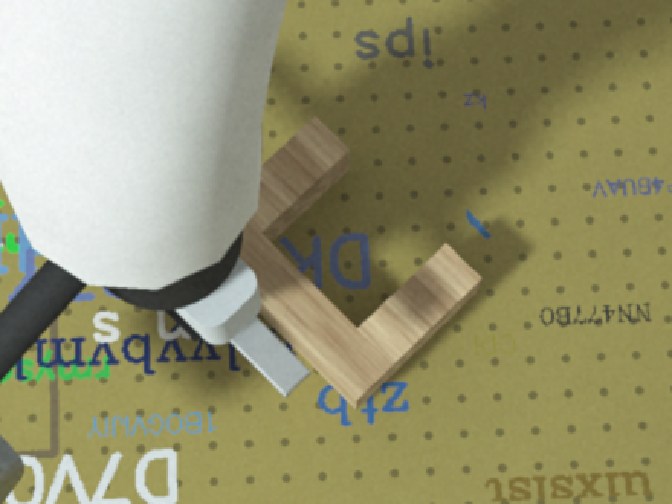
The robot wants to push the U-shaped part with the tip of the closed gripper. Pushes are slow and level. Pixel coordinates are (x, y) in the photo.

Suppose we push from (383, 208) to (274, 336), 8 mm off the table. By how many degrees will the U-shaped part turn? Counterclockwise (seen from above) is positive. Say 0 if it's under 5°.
0
